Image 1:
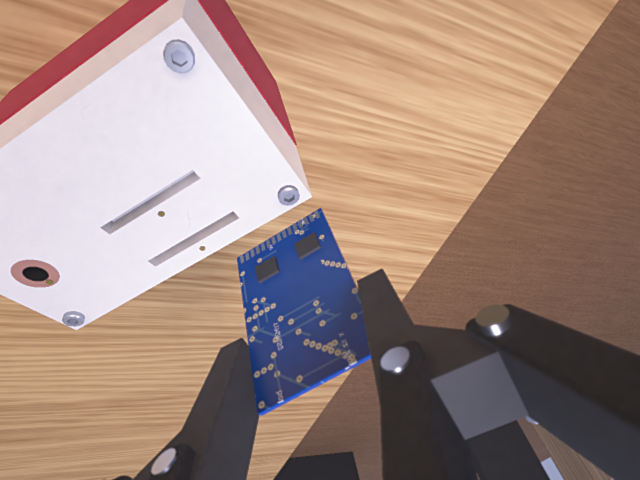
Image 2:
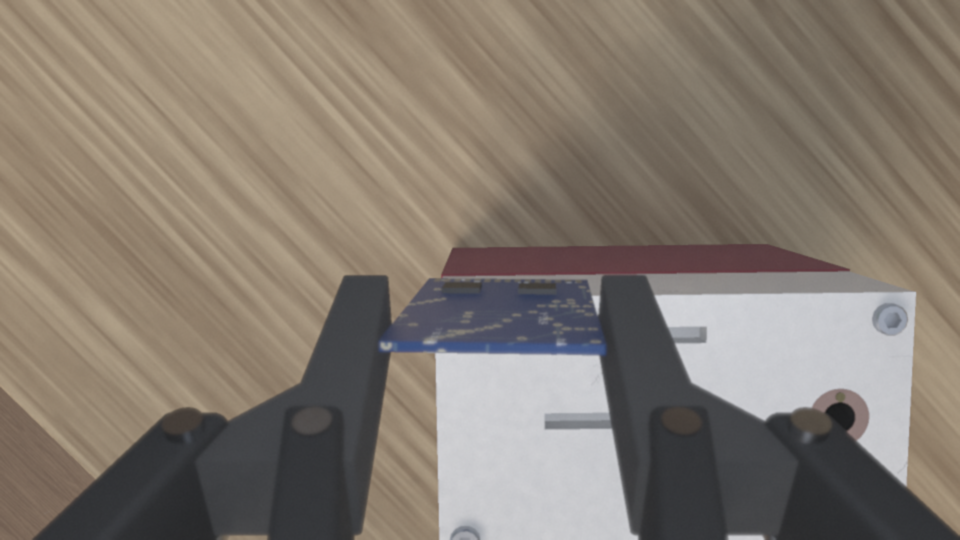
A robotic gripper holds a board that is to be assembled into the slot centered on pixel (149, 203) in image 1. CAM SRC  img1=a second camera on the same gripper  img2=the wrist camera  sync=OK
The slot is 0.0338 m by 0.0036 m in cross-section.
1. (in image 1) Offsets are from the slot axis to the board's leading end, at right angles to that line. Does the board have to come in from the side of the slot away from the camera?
Yes
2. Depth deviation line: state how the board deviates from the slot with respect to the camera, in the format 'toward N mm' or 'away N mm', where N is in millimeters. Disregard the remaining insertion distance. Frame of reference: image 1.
away 9 mm
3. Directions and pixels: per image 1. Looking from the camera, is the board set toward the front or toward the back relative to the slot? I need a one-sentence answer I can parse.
It is set toward the back.
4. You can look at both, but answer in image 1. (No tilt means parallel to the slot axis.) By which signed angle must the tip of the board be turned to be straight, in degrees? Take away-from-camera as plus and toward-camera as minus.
-3.6°
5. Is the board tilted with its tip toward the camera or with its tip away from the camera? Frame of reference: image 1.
It's tilted 3.6° with its tip away from the camera.
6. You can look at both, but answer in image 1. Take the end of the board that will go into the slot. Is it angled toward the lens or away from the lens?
Away from the lens
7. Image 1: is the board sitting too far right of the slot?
yes
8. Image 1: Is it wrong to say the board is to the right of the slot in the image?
No
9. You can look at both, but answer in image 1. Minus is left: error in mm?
38 mm
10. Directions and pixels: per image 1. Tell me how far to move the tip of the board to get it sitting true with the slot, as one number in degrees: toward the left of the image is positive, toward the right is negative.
-2.0°
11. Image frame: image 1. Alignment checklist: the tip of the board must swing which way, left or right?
right
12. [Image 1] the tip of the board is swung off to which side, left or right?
left
